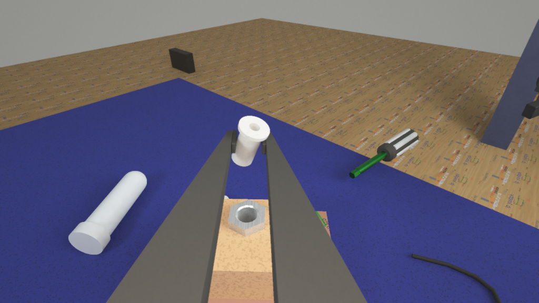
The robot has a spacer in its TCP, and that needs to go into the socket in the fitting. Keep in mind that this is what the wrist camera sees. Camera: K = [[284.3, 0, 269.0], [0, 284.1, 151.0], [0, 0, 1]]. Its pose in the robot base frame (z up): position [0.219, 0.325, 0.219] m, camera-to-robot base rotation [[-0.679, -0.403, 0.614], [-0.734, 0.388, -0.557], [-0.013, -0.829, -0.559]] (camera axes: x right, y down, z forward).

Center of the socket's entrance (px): (247, 213)
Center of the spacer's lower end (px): (242, 157)
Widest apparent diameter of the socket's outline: 21 px
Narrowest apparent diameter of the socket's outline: 15 px
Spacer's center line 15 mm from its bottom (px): (249, 139)
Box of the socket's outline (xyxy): [236, 206, 257, 221]
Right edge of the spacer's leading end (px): (252, 159)
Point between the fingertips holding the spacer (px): (249, 135)
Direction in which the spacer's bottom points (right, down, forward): [-0.32, 0.65, 0.69]
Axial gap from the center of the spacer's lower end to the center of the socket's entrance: 54.9 mm
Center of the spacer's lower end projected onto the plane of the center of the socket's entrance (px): (247, 226)
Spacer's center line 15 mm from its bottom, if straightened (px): (240, 134)
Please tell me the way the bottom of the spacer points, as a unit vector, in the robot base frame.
[0.38, 0.11, -0.92]
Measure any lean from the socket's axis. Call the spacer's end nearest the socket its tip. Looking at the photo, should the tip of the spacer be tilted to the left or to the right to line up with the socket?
To the right.
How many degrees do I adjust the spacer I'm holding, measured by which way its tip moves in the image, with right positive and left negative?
18°
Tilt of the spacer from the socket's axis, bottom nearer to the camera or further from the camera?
Further
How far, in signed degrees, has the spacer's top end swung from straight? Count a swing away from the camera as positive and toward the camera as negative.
-15°
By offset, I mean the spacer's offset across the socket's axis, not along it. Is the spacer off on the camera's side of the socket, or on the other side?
the camera's side
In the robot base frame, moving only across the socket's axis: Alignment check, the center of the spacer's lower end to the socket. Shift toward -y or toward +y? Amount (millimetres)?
7.0 mm -y
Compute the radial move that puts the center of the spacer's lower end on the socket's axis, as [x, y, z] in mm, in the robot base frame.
[9.2, -7.0, 0.0]
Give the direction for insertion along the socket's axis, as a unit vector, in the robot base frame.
[0.00, 0.00, -1.00]
